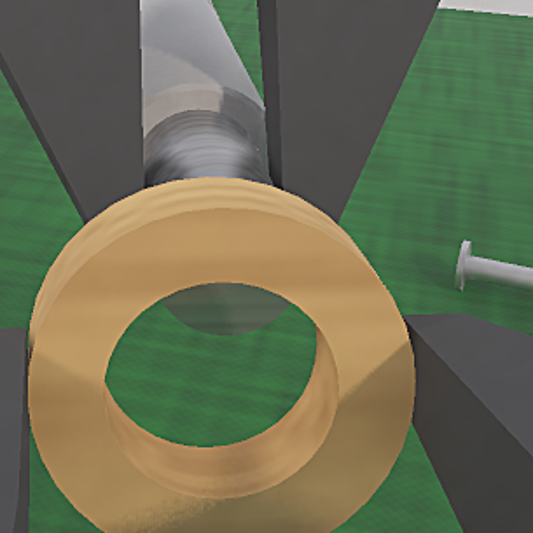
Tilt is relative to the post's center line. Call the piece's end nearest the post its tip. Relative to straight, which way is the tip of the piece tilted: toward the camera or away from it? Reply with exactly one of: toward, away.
away

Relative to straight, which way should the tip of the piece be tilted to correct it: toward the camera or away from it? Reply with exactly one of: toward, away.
toward

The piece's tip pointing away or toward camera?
away

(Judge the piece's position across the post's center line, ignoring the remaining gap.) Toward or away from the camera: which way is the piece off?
Toward the camera

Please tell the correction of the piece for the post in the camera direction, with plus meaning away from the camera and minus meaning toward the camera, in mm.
+3 mm

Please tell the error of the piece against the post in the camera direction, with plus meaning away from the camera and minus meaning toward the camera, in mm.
-3 mm

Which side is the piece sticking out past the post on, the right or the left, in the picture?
left

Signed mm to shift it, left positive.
-3 mm
